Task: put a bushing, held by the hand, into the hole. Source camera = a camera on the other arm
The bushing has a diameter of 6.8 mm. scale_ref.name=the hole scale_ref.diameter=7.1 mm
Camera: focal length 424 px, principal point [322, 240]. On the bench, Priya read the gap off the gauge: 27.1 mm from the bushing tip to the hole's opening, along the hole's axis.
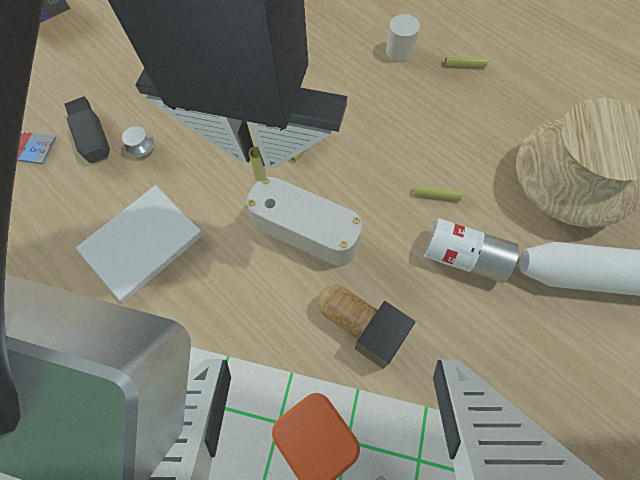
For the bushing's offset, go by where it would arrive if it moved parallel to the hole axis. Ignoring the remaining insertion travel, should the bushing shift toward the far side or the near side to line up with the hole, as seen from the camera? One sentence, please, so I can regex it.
It should shift toward the near side.

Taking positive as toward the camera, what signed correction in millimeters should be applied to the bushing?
+3.9 mm

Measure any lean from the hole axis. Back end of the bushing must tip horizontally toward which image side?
Left

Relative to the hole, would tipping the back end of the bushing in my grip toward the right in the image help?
No

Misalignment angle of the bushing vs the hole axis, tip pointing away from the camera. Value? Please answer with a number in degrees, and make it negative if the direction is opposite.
12
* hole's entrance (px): [270, 203]
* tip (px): [260, 175]
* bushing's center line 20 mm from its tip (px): [257, 162]
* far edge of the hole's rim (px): [268, 198]
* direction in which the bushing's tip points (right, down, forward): [-0.07, 0.21, 0.98]
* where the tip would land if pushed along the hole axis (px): [267, 198]
